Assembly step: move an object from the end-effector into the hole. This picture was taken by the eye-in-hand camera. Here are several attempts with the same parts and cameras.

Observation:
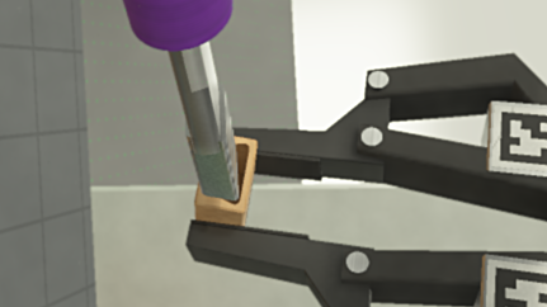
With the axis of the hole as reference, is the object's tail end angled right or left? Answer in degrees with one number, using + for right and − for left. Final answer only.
-8
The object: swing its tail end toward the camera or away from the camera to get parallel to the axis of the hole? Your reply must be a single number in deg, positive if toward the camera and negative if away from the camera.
+11

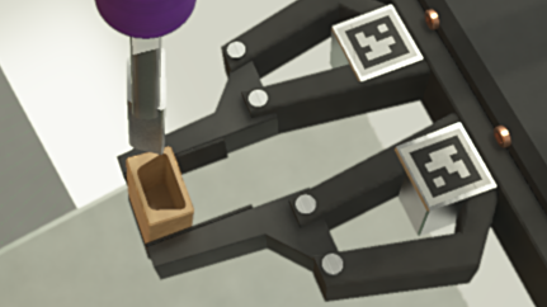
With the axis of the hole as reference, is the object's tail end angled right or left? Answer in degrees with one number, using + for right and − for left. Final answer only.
0
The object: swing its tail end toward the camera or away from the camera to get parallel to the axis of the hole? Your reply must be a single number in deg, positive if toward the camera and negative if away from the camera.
0

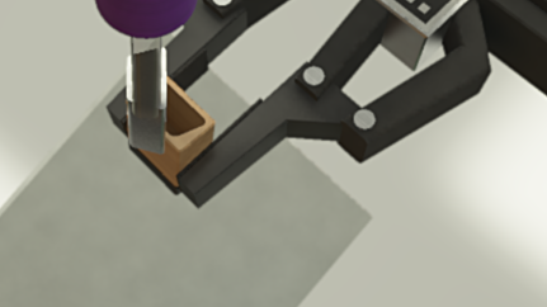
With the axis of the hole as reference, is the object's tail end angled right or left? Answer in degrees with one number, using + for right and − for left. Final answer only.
0
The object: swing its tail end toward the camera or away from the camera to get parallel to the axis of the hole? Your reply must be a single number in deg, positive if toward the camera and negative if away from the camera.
0

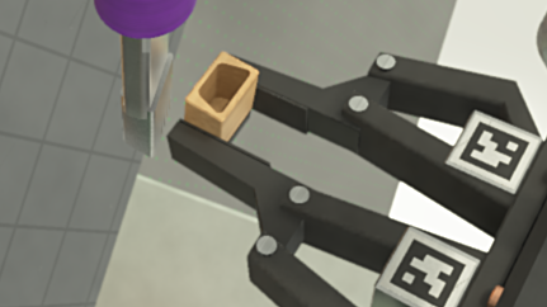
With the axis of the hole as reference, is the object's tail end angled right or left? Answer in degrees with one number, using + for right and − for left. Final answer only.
0
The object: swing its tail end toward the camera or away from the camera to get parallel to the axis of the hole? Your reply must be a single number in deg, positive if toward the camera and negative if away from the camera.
0

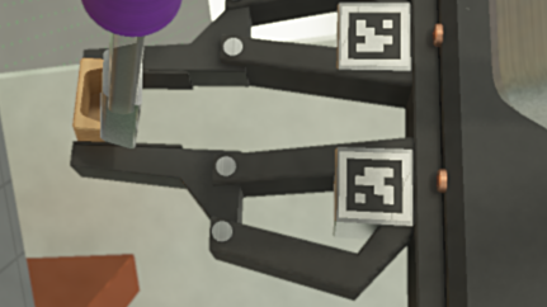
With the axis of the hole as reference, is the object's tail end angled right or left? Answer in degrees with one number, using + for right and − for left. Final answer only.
+7
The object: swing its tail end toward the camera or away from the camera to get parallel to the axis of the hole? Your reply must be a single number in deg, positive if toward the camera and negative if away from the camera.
+8

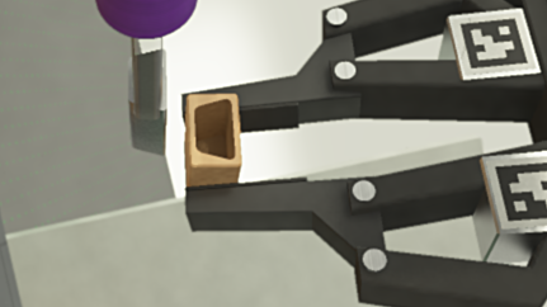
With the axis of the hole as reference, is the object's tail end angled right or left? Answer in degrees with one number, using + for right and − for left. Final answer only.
0
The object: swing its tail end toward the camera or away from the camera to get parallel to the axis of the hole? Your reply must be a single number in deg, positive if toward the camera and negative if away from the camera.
0

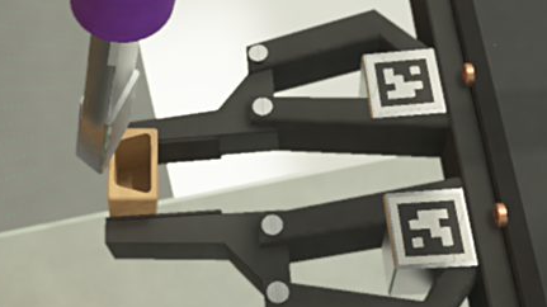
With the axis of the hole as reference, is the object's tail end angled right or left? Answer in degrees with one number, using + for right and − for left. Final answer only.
+7
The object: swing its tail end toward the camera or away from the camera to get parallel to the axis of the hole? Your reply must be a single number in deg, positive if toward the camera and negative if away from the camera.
+3

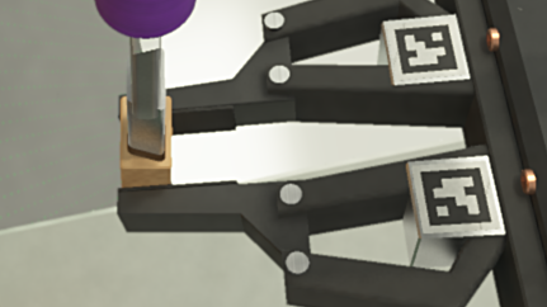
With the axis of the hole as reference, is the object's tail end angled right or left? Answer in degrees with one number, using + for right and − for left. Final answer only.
0
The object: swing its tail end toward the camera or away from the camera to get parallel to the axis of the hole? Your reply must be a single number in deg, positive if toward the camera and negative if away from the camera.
0
